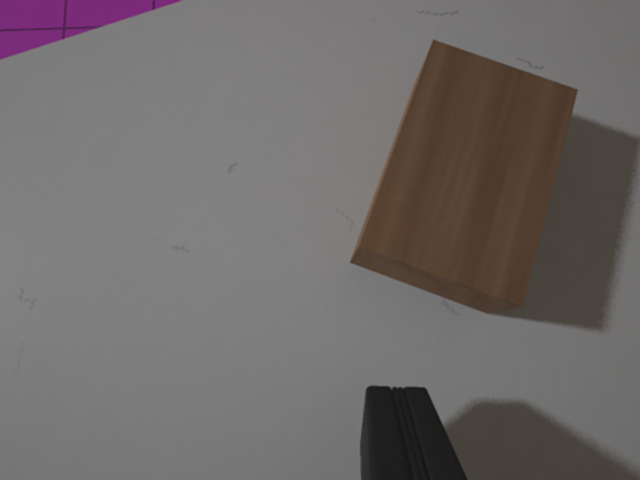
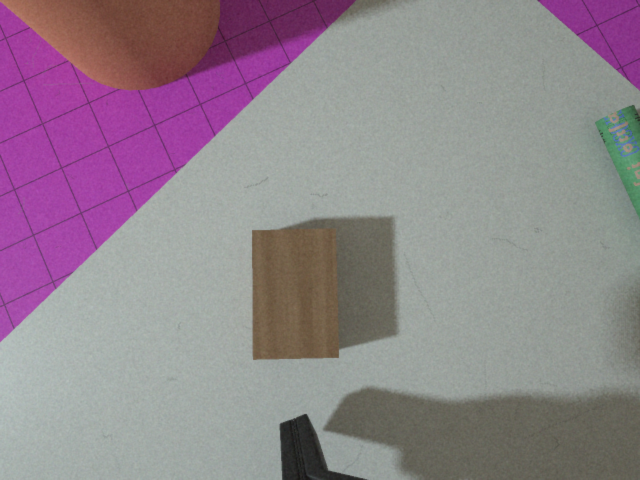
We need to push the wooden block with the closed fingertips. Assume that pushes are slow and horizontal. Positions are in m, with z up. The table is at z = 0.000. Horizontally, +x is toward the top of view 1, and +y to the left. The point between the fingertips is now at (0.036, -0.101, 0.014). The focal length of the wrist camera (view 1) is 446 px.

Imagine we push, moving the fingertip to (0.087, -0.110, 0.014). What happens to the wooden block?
It slides, and turns clockwise by about 15° (seen from above).
